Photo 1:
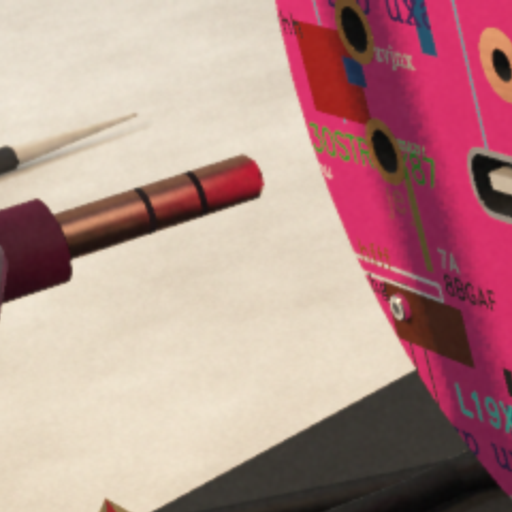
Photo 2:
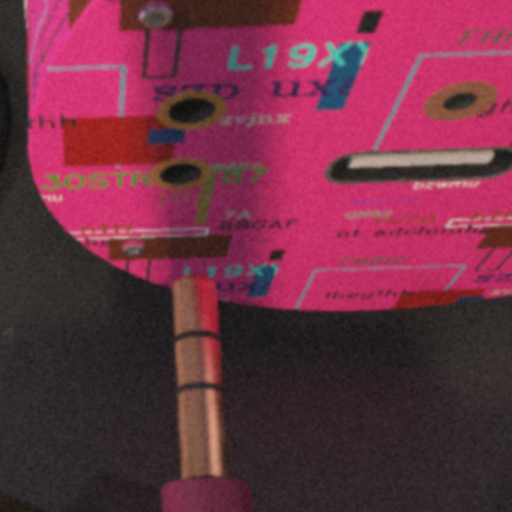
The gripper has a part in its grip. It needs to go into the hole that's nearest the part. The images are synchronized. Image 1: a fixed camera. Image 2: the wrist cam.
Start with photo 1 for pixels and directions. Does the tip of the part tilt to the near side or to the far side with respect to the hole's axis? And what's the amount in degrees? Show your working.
Tip at (256, 174)
30 mm back along its center line: (51, 240)
If it were straight, that would be at (57, 248)
The difference has a component of 1.8 px to the far side
At about 2.45 px/mm, that's 1.8 / 2.45 = 0.7 mm
Its rear end leans asin(0.7 / 30) = 1° that way, so its tip points to the near side
Answer: Near side, 1°
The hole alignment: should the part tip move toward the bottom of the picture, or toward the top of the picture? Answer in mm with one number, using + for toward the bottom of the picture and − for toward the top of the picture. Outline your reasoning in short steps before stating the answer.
Tip at (256, 174), hole at (385, 151)
Gap along the axis ≈ 19.9 mm
Pushed straight in, it lands at (378, 128)
Its miss has a component of 23.9 px toward the top of the picture
Scale that way ≈ 7.25 px/mm
Offset = 23.9 / 7.25 = 3.3 mm
Answer: 3.3
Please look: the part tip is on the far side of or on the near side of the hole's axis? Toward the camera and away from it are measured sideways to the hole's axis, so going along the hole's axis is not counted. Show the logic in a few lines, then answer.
Photo 1: tip at (256, 174), hole at (385, 151)
Photo 2: tip at (193, 281), hole at (181, 174)
Let g be the gap along the axis, d the offset away from photo 1's camera, and s the offset downward in photo 1
s ≈ -3.3 mm
In photo 1 it looks 17.6 mm out along the axis: 0.9 g + 0.43 d = 17.6
In photo 2 it looks 0.3 mm across the axis (right is positive): -0.98 d + 0.19 s = 0.3
Solving: g = 20.0 mm, d = -0.9 mm
Answer: Near side
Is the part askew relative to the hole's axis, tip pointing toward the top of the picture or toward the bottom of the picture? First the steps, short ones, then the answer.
Tip at (256, 174)
30 mm back along its center line: (51, 240)
If it were straight, that would be at (57, 248)
The difference has a component of 9.6 px toward the top of the picture
At about 7.85 px/mm, that's 9.6 / 7.85 = 1.2 mm
Its rear end leans asin(1.2 / 30) = 2° that way, so its tip points toward the bottom of the picture
Answer: Down
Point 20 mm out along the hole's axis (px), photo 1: (262, 198)
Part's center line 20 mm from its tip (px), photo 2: (201, 414)
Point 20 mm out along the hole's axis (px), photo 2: (192, 290)
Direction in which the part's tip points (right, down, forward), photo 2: [0.02, -0.87, 0.49]
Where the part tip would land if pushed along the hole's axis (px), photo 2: (181, 163)
